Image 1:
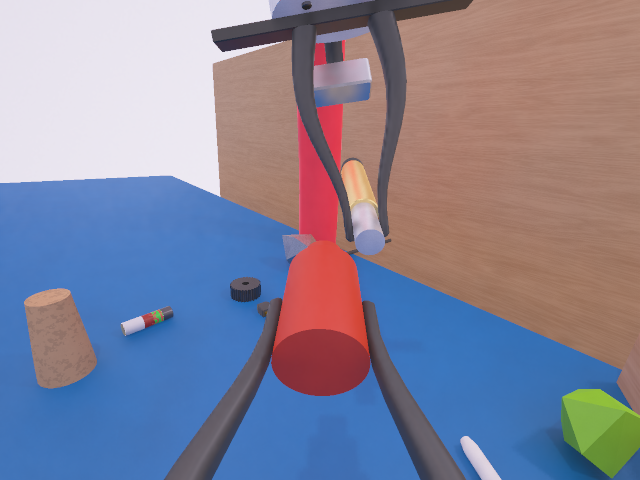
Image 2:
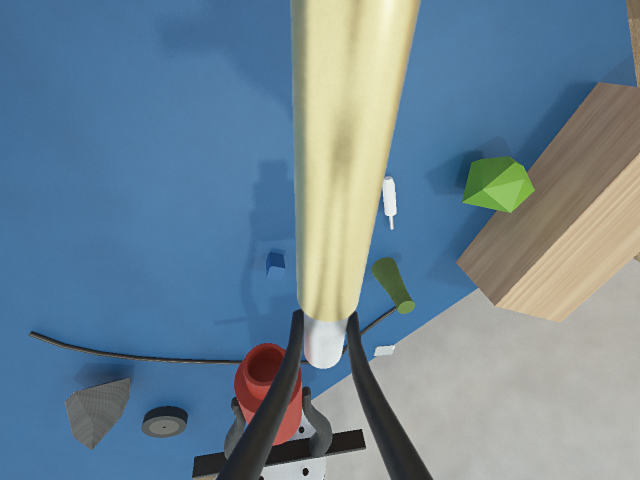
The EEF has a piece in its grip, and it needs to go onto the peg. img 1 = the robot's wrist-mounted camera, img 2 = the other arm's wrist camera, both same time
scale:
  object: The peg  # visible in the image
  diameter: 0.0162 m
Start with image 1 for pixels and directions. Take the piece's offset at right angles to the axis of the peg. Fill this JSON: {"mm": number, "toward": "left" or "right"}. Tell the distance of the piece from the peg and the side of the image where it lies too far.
{"mm": 25, "toward": "left"}
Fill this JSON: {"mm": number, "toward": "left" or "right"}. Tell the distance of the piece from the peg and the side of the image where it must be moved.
{"mm": 25, "toward": "right"}
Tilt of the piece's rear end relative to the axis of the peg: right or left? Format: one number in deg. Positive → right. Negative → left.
0
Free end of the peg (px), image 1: (370,242)
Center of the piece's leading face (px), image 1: (323,257)
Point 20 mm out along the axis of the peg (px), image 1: (375,262)
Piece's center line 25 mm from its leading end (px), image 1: (322,287)
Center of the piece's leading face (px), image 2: (265,363)
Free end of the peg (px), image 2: (322,349)
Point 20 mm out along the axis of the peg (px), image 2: (321,370)
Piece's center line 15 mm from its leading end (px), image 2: (268,377)
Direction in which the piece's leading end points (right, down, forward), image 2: [0.04, -0.73, -0.68]
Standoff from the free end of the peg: 12 mm
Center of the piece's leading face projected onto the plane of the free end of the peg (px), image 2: (263,351)
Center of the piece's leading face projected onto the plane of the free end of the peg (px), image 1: (323,245)
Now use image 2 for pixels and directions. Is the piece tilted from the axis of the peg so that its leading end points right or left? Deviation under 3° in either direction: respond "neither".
neither
